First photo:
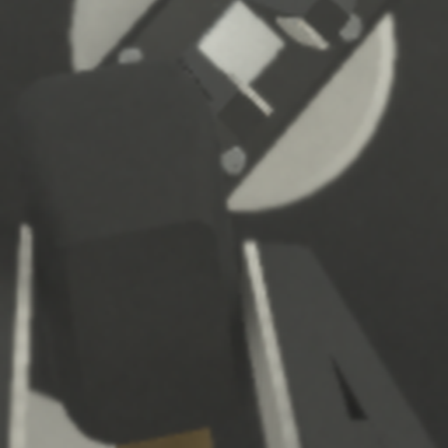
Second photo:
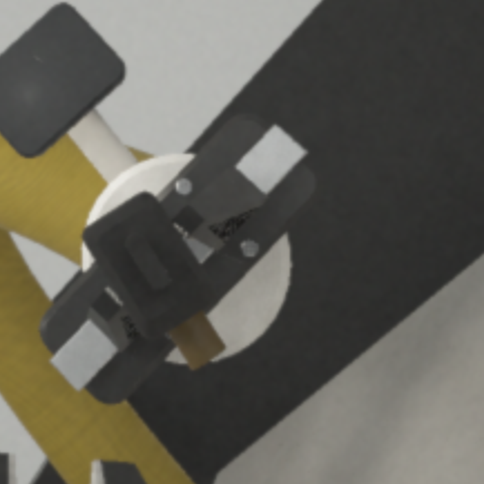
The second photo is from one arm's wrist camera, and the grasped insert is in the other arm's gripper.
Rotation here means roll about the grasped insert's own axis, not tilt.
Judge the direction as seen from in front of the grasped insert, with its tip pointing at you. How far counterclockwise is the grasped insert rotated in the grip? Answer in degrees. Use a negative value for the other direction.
-13

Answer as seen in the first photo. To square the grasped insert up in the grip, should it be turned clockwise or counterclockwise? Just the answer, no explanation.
Clockwise

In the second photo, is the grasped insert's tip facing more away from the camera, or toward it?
Toward

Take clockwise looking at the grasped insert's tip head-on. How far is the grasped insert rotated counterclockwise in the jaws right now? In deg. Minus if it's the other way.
-13
